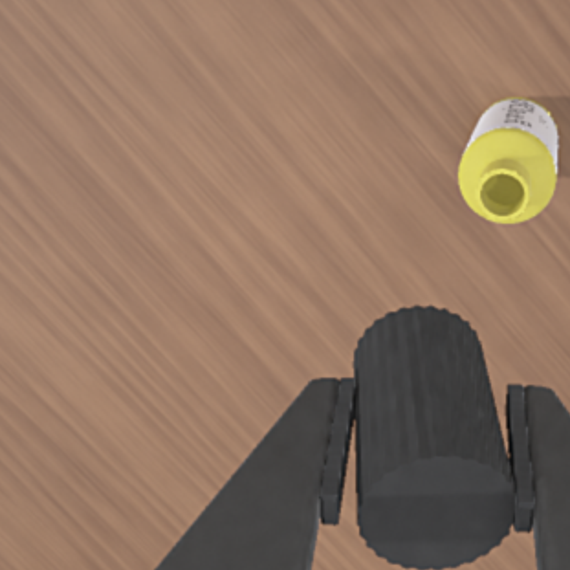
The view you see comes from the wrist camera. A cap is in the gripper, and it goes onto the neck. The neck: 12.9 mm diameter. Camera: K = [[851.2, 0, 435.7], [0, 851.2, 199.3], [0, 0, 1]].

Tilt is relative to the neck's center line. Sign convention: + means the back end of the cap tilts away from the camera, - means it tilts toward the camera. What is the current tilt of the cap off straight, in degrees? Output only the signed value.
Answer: +7
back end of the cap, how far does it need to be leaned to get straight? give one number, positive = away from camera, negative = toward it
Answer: -7°
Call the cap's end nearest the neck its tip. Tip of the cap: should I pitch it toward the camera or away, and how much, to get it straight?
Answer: Away, 7°
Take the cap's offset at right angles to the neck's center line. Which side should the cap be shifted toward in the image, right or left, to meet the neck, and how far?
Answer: Right, 6.2 mm
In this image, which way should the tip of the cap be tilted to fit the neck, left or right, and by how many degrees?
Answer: Right, 16 degrees
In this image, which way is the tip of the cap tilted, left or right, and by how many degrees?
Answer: Left, 16 degrees
